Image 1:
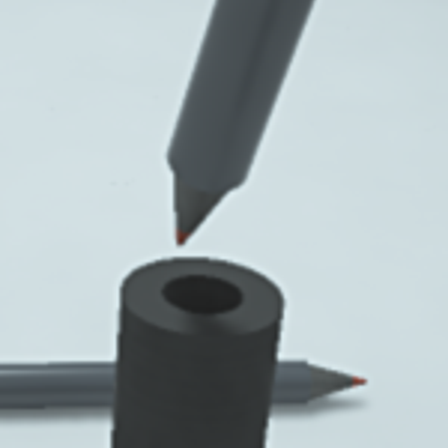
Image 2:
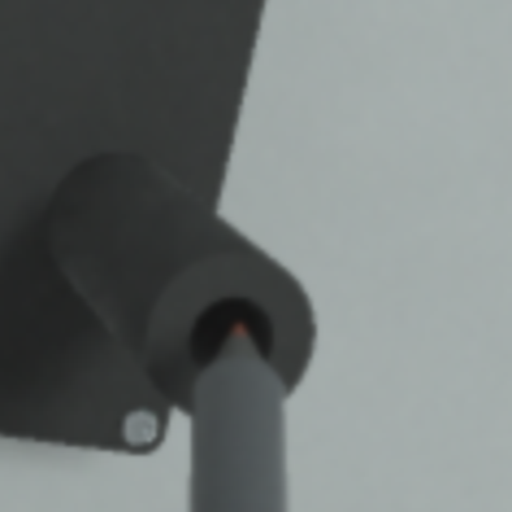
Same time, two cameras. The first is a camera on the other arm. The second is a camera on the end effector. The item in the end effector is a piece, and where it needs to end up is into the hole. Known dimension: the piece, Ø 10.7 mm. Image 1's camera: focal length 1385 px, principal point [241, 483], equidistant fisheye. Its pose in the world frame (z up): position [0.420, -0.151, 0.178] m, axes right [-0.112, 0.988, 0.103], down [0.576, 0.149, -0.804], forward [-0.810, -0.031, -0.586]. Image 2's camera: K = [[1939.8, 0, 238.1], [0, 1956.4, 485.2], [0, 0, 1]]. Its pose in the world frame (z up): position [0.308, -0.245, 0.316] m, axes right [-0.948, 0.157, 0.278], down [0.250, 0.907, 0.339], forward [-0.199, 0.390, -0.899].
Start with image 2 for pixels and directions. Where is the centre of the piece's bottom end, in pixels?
[238, 328]

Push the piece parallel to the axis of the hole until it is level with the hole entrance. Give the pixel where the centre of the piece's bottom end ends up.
[222, 313]

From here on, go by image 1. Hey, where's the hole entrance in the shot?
[202, 294]

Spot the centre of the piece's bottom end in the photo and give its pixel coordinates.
[179, 244]

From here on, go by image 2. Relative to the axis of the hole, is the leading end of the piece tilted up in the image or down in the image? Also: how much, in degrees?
up, 14°

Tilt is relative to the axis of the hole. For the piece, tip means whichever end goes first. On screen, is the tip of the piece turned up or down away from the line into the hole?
up

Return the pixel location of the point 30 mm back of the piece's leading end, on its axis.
[238, 469]

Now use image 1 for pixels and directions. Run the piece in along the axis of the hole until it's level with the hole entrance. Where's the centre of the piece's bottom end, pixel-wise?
[175, 292]

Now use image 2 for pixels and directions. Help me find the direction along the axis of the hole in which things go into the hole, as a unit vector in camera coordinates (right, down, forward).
[-0.28, -0.34, 0.90]

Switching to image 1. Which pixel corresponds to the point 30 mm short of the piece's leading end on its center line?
[238, 74]

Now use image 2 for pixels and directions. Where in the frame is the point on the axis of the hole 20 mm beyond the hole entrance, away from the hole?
[278, 386]

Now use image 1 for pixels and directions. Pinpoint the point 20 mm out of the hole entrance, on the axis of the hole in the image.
[216, 158]

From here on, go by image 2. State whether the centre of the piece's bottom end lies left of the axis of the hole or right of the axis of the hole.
left

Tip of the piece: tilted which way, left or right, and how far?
16° to the right

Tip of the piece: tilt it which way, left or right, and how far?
16° to the left

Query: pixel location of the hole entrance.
[231, 339]

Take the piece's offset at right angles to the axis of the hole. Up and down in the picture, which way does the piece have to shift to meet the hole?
Down

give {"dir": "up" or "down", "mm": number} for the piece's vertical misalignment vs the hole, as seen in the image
{"dir": "up", "mm": 3.6}
